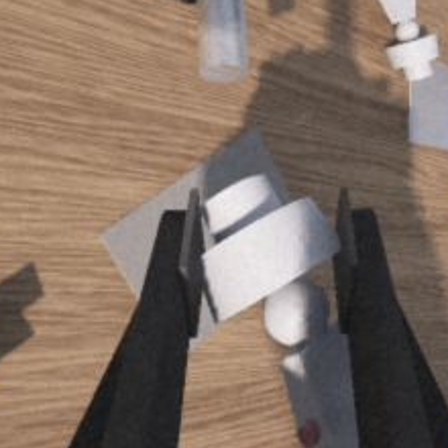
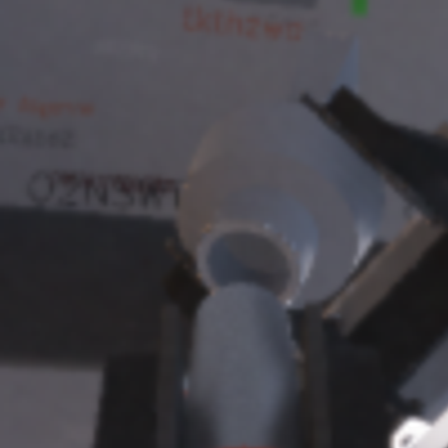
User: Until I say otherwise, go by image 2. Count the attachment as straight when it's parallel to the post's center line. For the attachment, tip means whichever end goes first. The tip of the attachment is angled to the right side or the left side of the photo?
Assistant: It is angled to the left side.
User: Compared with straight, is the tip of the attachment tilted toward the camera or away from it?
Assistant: The tip is tilted 18° away from the camera.
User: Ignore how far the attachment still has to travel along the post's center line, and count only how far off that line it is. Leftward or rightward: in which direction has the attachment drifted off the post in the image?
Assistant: Rightward
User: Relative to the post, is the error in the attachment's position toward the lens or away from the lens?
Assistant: Away from the lens
